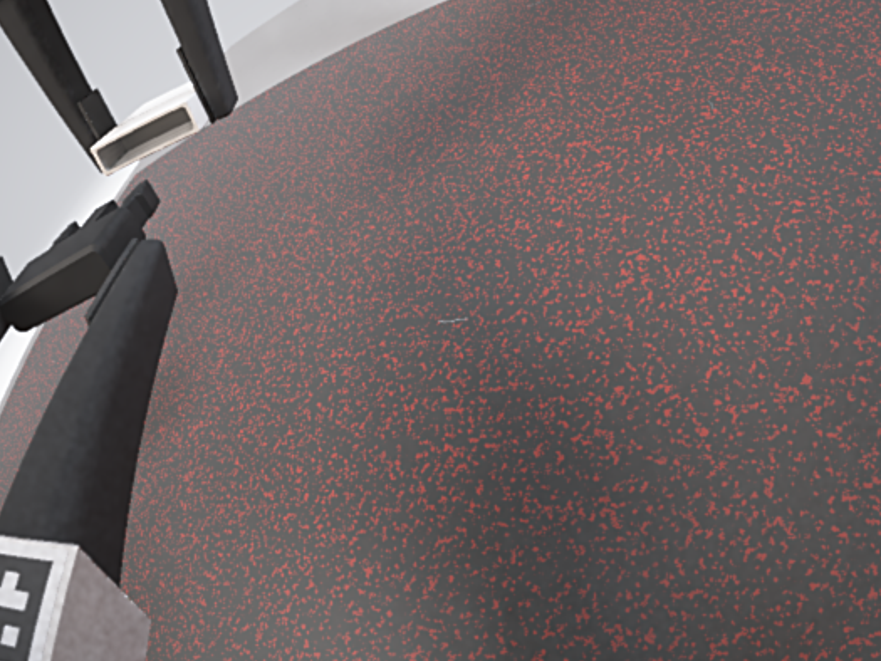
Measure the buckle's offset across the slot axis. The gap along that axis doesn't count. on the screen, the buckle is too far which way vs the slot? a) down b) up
a
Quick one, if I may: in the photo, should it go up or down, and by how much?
Up, 9.6 mm
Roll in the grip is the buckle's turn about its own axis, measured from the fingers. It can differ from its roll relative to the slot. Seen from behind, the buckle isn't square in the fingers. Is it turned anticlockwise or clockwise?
anticlockwise
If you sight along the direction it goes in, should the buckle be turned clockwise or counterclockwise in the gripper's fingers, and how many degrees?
Clockwise, 19 degrees
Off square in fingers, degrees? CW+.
-19°
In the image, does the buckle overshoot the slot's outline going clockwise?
No.
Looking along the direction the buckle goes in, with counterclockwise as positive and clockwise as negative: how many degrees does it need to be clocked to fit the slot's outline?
-3°
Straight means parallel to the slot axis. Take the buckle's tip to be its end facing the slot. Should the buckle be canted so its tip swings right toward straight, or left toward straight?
Left
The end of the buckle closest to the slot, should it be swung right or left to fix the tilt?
It should be swung left.
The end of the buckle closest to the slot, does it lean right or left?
It leans right.
